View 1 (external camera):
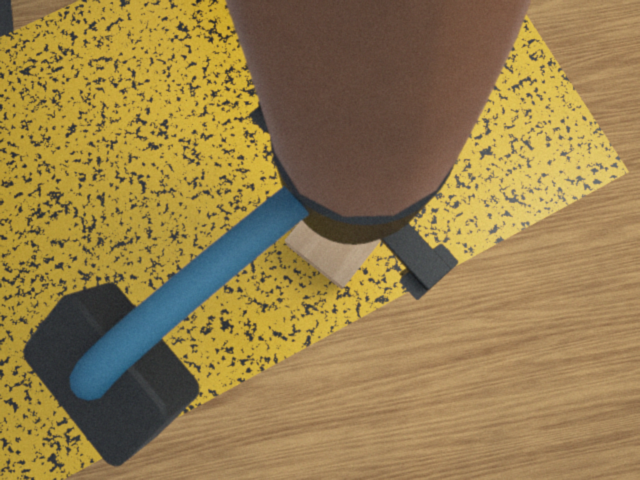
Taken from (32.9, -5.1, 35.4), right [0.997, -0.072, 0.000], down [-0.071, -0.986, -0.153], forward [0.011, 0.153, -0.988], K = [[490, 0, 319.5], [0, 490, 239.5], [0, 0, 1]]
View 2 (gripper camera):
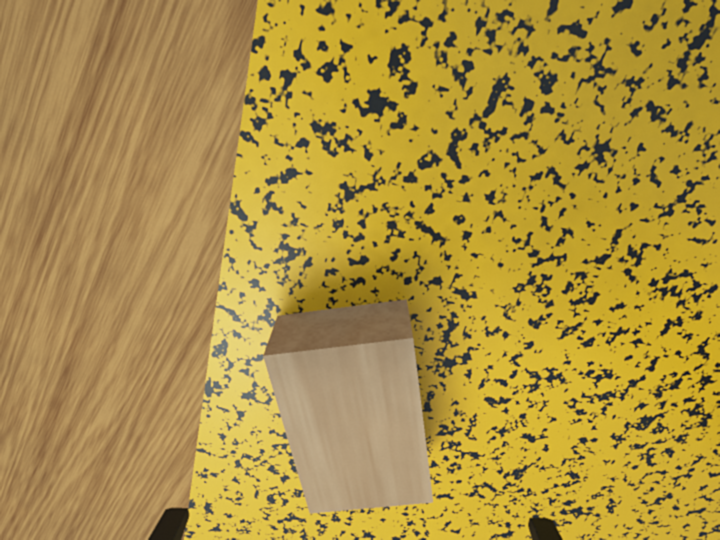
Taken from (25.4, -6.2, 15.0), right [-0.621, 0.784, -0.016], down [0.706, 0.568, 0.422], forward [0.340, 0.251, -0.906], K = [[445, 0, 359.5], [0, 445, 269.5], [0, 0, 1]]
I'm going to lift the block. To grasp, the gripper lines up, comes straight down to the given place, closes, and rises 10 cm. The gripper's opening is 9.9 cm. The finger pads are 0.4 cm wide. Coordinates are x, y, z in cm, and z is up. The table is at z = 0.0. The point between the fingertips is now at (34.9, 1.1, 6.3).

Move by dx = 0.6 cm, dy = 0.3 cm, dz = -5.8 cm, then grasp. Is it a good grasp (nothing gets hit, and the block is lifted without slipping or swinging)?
Yes

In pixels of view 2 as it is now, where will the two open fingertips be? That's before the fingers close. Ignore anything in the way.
(240, 395) and (478, 401)
